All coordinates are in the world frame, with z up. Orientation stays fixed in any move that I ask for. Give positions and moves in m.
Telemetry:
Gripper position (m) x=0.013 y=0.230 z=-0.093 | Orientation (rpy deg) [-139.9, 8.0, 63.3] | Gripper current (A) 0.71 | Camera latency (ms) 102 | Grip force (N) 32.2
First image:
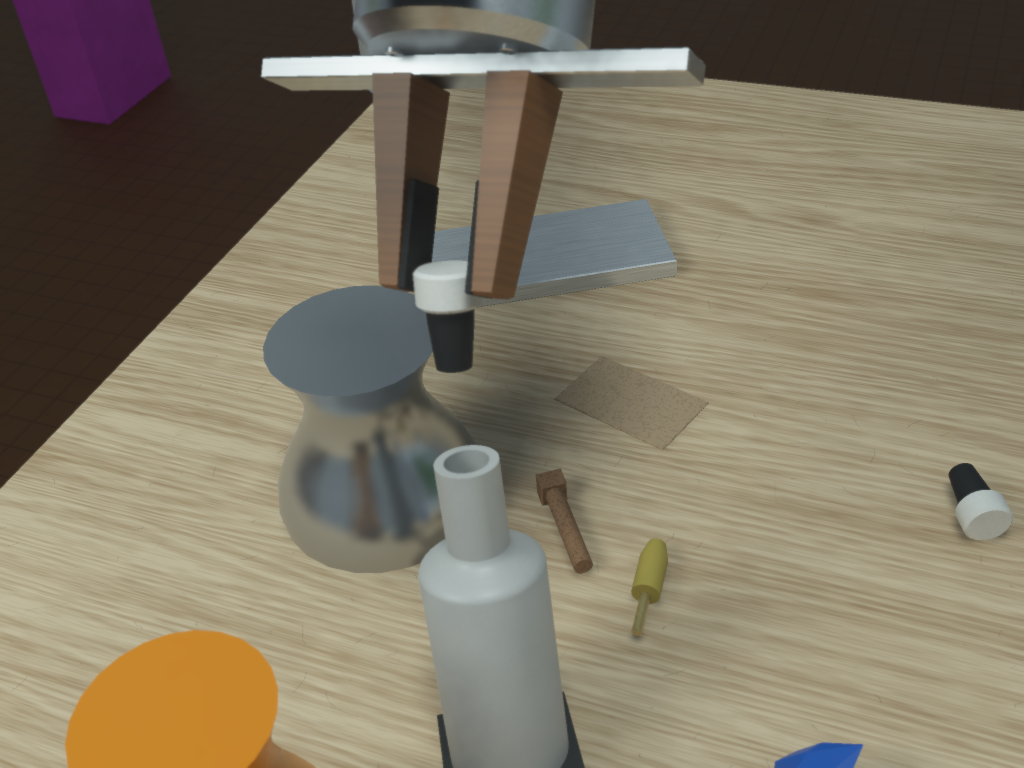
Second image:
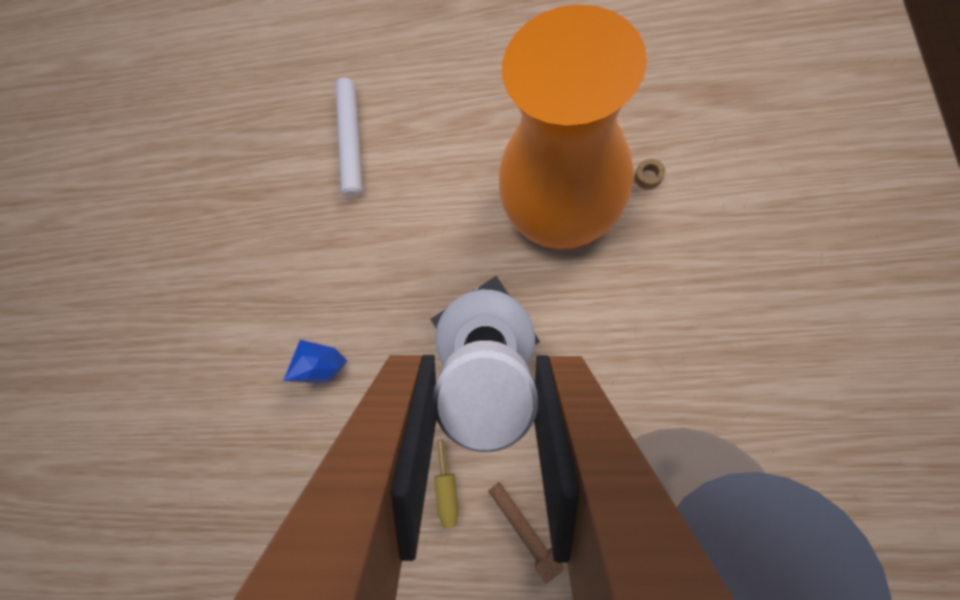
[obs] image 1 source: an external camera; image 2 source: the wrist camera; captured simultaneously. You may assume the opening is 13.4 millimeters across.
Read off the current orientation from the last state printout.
[-139.9, 8.0, 63.3]
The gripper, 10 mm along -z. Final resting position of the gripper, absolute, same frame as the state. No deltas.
x=0.013 y=0.230 z=-0.103
